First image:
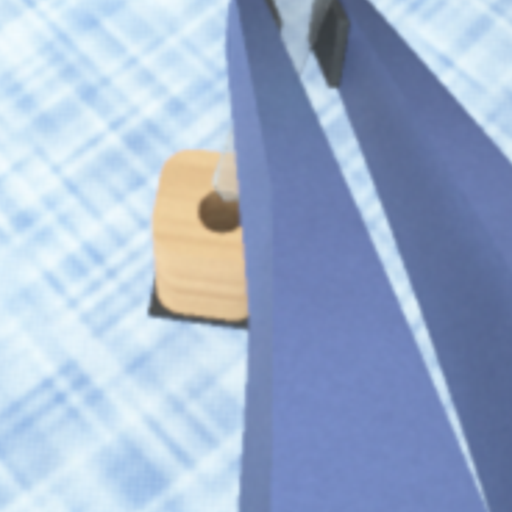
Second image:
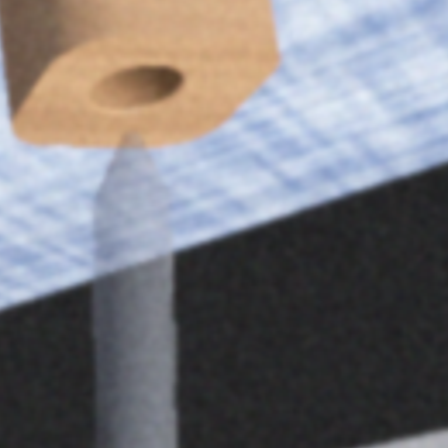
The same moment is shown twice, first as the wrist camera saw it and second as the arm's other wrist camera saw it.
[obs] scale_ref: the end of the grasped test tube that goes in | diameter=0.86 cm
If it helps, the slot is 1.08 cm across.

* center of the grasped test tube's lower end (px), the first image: (227,196)
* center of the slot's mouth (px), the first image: (222,210)
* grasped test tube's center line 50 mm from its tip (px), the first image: (270,85)
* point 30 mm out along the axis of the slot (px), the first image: (226,154)
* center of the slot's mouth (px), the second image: (135,89)
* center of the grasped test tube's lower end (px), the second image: (131,136)
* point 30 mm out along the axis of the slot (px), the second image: (171,335)
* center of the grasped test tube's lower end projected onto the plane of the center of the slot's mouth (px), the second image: (125,95)
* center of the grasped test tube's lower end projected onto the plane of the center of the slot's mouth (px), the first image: (226,205)

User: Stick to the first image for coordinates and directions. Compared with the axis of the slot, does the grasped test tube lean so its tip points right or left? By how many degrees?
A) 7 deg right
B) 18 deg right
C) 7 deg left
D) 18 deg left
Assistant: C

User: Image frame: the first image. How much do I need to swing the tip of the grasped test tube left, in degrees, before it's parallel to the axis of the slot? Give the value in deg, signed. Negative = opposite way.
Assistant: -7

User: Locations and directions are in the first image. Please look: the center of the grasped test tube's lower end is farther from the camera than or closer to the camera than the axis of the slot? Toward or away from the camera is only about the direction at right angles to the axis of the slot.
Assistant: farther

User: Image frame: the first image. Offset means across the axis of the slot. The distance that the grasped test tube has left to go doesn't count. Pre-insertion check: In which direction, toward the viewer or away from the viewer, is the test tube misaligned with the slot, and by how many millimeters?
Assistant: Away from the viewer, 1.3 mm
